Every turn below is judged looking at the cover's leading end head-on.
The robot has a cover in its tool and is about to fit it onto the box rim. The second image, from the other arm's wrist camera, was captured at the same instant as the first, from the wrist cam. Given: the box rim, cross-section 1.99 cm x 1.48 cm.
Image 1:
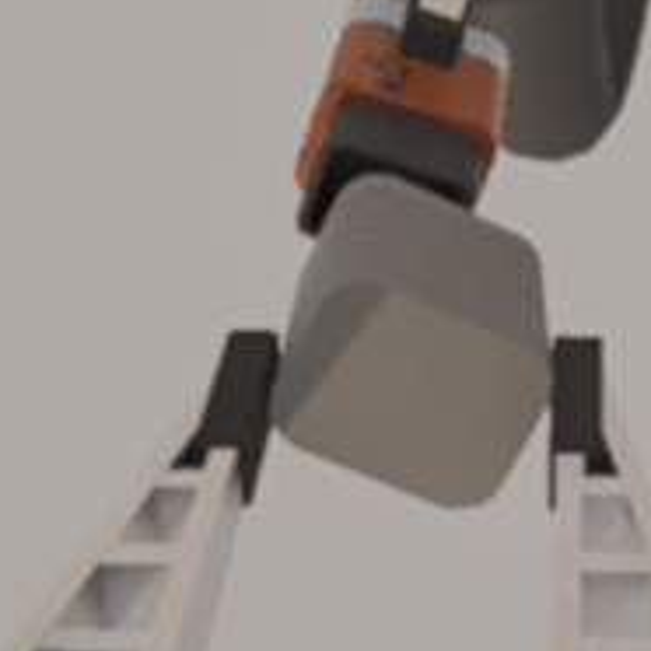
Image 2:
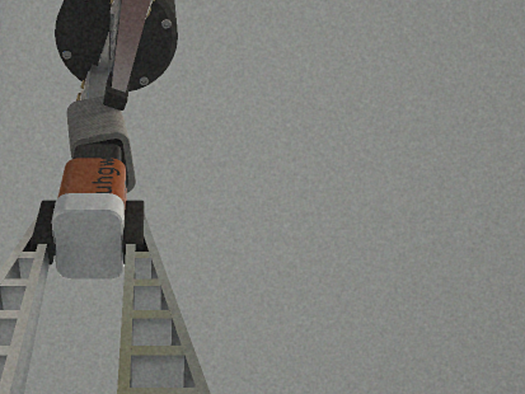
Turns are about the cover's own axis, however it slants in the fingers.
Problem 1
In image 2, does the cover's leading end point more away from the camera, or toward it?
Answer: Toward
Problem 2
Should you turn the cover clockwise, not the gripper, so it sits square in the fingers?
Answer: Yes
